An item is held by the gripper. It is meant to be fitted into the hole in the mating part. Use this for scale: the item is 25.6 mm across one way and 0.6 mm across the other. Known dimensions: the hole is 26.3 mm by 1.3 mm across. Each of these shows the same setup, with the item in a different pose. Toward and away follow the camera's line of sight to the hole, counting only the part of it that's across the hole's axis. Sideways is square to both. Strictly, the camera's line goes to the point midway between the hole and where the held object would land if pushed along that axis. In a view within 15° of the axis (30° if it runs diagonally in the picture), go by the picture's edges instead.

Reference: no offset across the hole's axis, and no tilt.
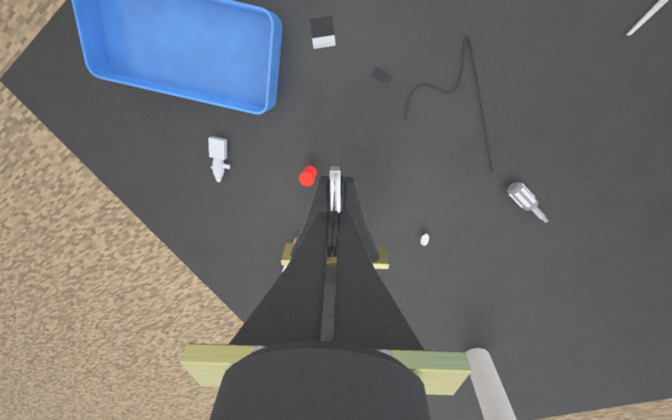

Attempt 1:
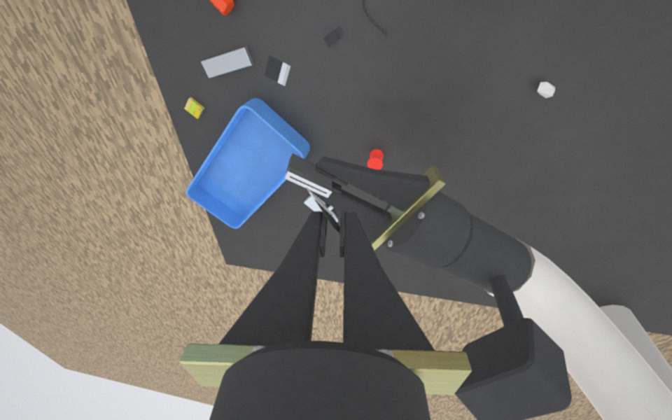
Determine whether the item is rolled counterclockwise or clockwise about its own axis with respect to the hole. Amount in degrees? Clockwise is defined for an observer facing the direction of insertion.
clockwise, 32 deg
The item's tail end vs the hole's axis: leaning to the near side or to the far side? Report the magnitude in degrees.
far side, 8 deg
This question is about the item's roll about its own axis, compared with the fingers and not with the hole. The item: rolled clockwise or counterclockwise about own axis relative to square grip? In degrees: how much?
counterclockwise, 23 deg
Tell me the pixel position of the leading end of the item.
(316, 197)
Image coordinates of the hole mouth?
(308, 185)

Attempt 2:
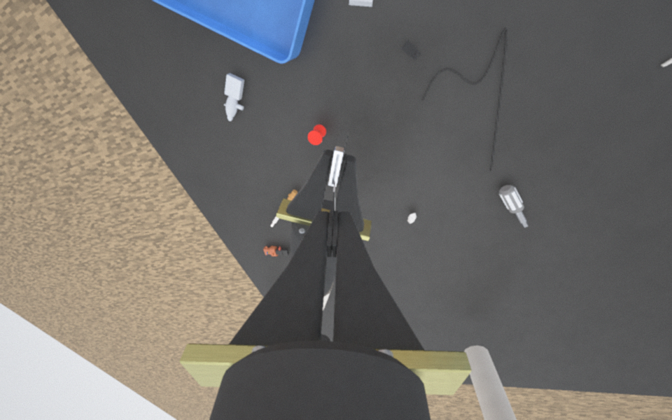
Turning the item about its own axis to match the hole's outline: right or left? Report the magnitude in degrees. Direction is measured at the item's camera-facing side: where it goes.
right, 10 deg
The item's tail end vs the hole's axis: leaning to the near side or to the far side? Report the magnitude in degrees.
near side, 10 deg
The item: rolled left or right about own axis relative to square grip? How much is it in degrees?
0 deg
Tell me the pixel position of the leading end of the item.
(335, 199)
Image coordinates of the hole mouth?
(335, 170)

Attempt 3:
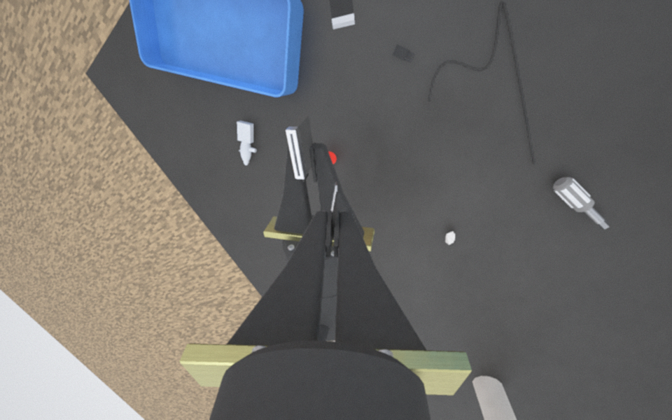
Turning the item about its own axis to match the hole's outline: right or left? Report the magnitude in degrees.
left, 13 deg
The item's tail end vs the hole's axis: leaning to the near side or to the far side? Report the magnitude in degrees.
near side, 9 deg
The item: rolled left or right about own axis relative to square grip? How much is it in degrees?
right, 9 deg
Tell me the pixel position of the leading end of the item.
(332, 200)
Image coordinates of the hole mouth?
(295, 156)

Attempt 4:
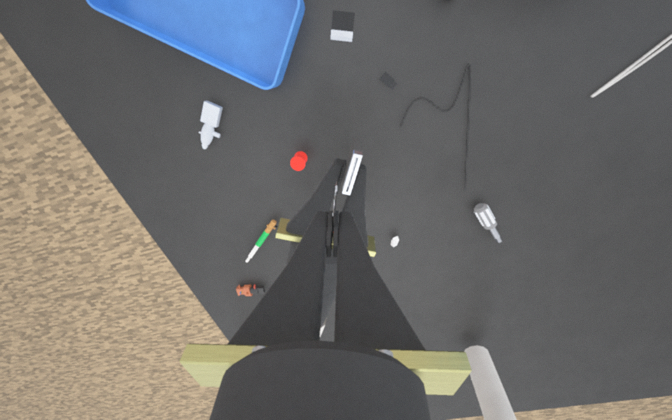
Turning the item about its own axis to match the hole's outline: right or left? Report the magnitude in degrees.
right, 7 deg
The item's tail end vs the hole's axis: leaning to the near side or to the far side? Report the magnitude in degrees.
near side, 3 deg
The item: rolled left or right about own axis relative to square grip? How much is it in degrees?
right, 6 deg
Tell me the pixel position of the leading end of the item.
(334, 200)
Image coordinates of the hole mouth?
(351, 175)

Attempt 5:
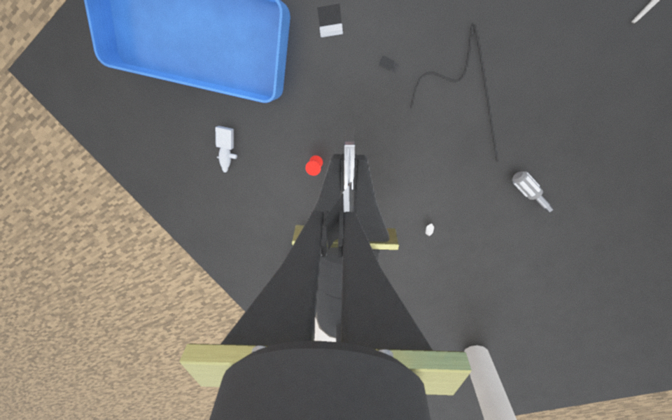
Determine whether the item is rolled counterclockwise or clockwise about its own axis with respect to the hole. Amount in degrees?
0 deg
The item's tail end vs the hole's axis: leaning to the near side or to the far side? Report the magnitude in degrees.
far side, 7 deg
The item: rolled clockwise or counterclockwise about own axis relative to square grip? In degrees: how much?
counterclockwise, 2 deg
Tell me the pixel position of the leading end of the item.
(351, 198)
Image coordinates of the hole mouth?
(349, 169)

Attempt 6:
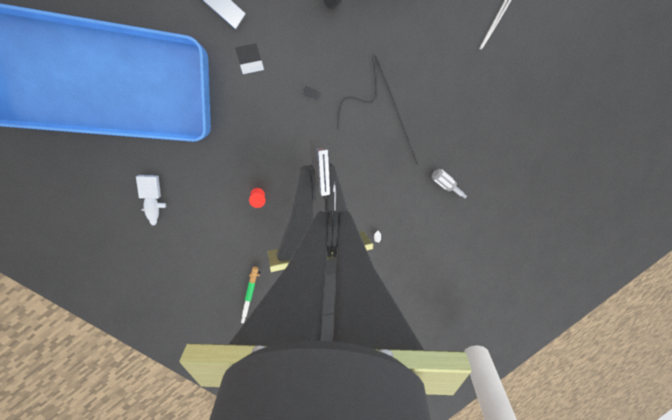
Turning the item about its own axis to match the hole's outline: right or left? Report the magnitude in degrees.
0 deg
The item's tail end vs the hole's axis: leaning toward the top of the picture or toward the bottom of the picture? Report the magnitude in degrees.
down, 8 deg
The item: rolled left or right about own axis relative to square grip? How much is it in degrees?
0 deg
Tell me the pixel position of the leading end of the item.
(335, 199)
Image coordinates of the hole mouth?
(324, 174)

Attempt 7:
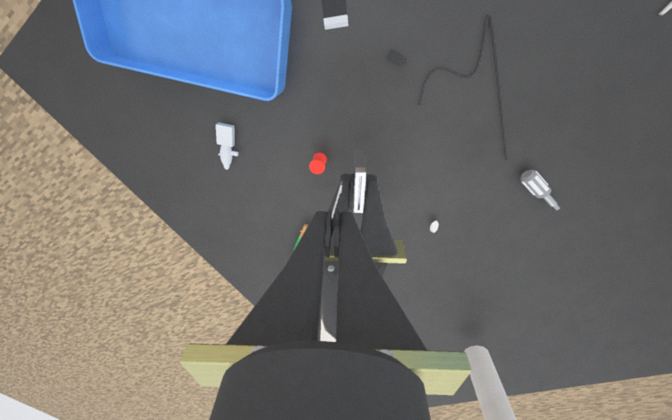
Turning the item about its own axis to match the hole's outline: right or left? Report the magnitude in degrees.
left, 13 deg
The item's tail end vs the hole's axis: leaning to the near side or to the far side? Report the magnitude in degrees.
far side, 1 deg
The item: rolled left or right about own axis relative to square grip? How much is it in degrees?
right, 13 deg
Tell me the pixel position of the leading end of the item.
(337, 197)
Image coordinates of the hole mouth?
(359, 194)
